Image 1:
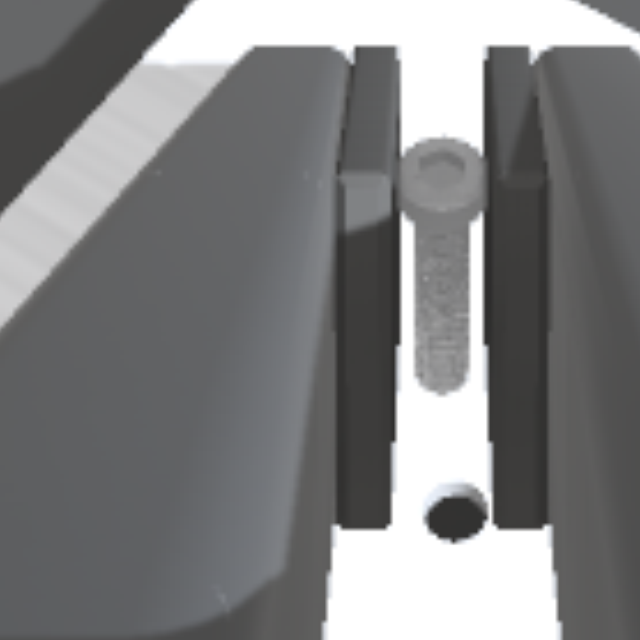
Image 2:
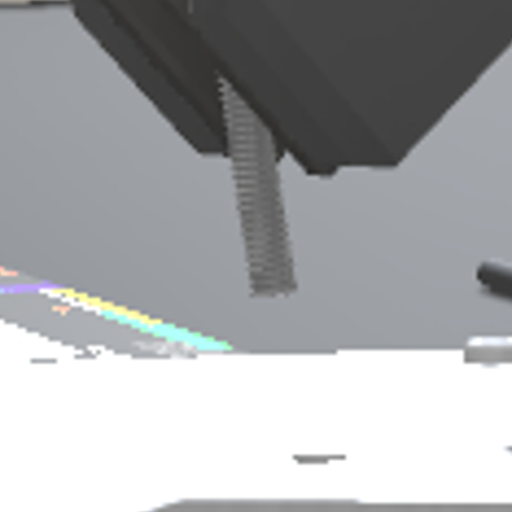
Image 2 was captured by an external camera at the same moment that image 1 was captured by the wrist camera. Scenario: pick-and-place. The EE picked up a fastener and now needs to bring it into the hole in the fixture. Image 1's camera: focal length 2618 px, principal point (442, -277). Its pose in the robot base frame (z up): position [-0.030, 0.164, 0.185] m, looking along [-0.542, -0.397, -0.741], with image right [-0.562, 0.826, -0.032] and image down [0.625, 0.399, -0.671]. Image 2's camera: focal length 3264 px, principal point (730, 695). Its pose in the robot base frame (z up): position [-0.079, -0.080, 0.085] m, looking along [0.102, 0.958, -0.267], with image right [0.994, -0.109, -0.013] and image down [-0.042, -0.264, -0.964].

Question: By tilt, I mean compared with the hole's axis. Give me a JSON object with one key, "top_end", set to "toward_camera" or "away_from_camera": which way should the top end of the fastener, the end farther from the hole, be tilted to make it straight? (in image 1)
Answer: {"top_end": "toward_camera"}
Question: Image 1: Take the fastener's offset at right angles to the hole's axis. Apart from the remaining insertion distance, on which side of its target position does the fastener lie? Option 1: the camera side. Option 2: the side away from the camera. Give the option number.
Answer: 2
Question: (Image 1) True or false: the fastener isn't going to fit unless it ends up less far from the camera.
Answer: True
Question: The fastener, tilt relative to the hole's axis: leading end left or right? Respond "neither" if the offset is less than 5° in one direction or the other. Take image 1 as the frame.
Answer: neither
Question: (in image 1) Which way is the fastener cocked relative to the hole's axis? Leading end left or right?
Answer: Left
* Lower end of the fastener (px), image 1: (442, 373)
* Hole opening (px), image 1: (455, 510)
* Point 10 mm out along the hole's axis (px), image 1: (449, 427)
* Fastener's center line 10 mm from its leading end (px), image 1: (442, 262)
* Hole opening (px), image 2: (318, 457)
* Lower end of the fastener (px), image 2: (274, 293)
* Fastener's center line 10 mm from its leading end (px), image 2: (249, 130)
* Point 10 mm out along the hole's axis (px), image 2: (310, 299)
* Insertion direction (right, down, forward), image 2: [0.01, 0.96, 0.27]
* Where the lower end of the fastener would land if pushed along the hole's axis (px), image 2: (283, 465)
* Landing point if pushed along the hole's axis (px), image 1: (447, 464)
